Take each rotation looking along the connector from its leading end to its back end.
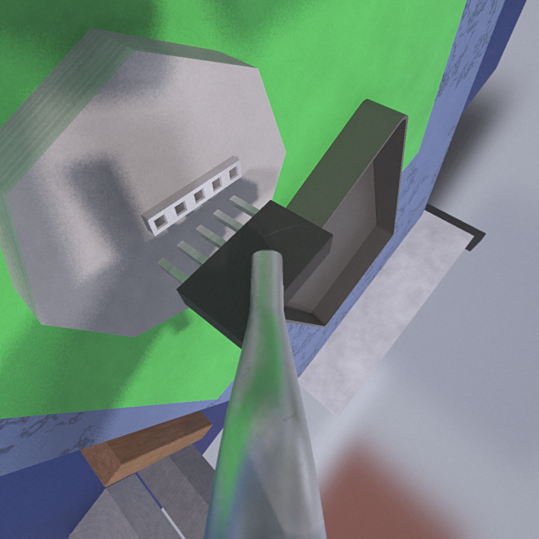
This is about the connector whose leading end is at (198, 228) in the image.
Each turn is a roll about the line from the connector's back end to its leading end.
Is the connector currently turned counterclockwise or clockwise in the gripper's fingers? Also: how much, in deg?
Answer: Clockwise, 3.3 deg

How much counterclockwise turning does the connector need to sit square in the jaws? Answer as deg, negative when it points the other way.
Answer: 3.3
